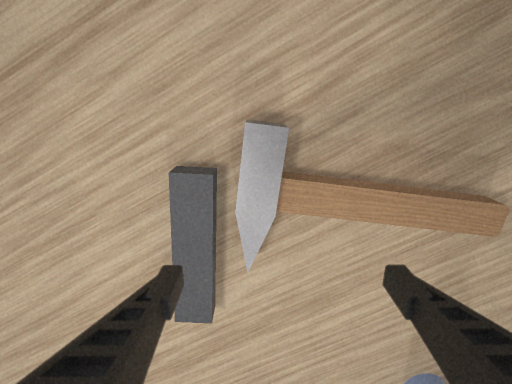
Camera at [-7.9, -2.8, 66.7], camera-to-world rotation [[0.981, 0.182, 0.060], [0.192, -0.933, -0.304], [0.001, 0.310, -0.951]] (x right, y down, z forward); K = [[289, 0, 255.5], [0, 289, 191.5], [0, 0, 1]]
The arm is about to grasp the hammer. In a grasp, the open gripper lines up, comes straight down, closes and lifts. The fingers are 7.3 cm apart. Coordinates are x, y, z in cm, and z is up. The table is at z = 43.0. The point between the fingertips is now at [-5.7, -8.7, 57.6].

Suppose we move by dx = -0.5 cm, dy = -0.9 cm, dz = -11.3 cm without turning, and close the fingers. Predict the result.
The fingers miss it, and close on air.
